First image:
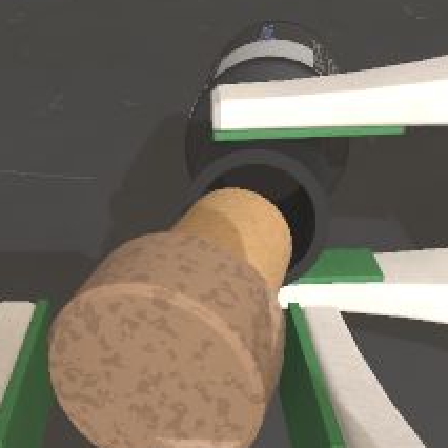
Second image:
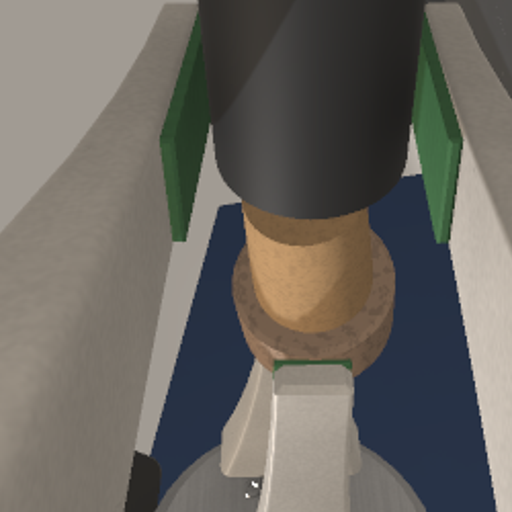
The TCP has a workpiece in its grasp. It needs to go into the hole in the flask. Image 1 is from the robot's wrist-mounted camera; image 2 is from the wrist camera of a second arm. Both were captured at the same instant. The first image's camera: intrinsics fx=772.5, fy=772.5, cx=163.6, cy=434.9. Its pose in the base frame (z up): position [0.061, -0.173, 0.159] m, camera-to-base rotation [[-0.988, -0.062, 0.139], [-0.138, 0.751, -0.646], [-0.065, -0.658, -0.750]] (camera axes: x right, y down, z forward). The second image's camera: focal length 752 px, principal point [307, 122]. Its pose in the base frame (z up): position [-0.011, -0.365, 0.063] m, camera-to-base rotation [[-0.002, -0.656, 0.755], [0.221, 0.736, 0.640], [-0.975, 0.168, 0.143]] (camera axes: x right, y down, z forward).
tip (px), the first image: [235, 243]
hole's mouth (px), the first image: [254, 225]
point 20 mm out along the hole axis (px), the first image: [247, 271]
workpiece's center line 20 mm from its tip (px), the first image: [202, 300]
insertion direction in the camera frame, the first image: [0.15, -0.59, 0.79]
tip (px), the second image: [303, 191]
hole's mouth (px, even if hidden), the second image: [311, 147]
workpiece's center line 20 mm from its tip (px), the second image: [310, 254]
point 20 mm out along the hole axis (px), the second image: [310, 240]
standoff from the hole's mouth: 11.4 mm
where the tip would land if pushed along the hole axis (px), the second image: [302, 135]
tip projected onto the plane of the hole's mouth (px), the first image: [240, 218]

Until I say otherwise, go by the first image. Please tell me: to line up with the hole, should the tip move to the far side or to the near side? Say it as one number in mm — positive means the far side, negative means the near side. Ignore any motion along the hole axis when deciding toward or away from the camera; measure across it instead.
0.8

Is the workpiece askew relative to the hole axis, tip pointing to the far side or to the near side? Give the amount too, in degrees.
5° to the near side

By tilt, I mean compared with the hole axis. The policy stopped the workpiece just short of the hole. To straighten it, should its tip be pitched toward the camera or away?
Its tip should be pitched away from the camera.

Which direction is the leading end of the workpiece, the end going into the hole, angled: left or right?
right

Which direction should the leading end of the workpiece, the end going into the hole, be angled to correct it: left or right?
left

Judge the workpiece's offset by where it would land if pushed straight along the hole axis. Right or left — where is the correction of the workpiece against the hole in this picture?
Right

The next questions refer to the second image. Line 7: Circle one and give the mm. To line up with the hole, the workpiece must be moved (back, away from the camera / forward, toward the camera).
Forward, toward the camera, 2.5 mm
